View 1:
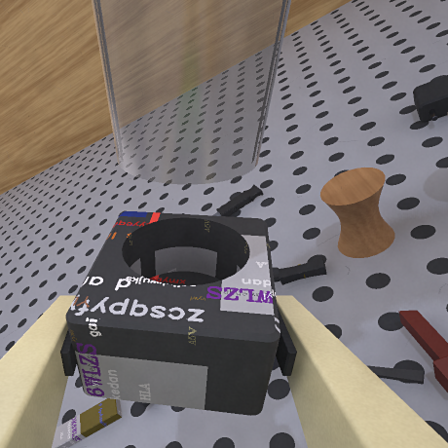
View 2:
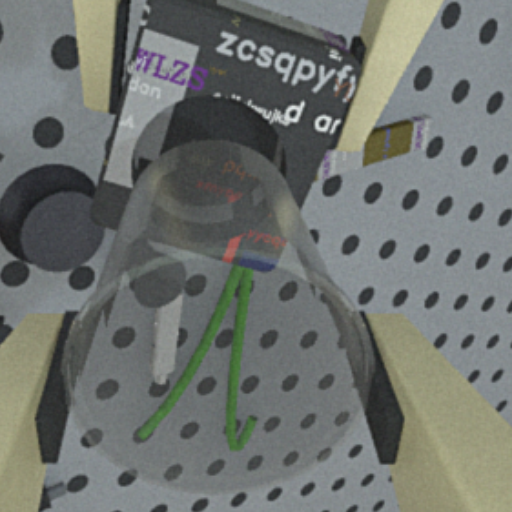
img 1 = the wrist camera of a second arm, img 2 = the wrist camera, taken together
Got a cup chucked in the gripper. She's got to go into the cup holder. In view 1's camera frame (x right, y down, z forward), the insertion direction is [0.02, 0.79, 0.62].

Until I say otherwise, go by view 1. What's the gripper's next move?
It's lined up and straight, so guide it straight in.
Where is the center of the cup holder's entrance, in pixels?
(185, 247)
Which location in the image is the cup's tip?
(187, 157)
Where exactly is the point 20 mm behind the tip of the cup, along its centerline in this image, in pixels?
(188, 75)
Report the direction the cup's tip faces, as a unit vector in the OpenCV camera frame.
[0.02, 0.79, 0.62]
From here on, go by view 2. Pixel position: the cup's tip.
(210, 220)
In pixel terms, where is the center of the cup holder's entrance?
(208, 173)
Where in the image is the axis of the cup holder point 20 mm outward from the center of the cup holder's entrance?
(209, 204)
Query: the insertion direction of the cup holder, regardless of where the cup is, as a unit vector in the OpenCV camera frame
[0.00, -0.53, 0.85]
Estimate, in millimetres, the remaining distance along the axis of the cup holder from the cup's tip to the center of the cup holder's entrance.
29 mm
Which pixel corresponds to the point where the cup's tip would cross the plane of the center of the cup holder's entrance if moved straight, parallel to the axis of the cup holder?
(208, 173)
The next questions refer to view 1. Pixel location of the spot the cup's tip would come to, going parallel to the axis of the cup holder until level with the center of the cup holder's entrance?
(185, 247)
